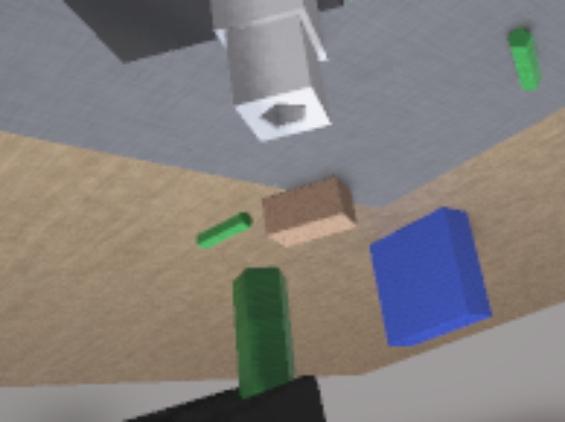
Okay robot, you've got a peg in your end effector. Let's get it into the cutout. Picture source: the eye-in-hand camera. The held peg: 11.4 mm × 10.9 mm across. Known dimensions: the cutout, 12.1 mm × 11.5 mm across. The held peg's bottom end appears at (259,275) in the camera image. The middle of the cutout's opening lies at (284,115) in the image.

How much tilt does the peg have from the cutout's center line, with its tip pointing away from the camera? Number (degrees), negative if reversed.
+4.7
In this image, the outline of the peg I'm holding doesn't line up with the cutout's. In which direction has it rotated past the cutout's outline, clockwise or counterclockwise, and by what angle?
Counterclockwise, 13.0°.
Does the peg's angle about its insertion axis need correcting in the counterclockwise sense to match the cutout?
No.
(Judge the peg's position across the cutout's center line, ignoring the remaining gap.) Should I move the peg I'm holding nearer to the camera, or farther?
I should move it farther.
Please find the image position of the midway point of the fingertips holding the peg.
(283,420)
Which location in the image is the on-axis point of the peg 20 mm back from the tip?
(267,367)
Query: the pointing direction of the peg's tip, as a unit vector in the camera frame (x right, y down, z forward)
[-0.16, -0.89, 0.43]
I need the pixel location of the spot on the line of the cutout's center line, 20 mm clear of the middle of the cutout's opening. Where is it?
(295,186)
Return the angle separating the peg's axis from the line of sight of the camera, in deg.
67.5 deg
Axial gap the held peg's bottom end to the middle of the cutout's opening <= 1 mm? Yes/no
no
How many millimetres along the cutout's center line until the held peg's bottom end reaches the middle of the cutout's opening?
46.3 mm
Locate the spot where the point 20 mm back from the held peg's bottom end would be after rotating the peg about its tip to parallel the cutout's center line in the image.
(272,368)
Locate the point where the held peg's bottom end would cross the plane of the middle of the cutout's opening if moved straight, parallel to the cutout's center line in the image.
(235,89)
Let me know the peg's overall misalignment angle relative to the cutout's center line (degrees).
5.3 deg
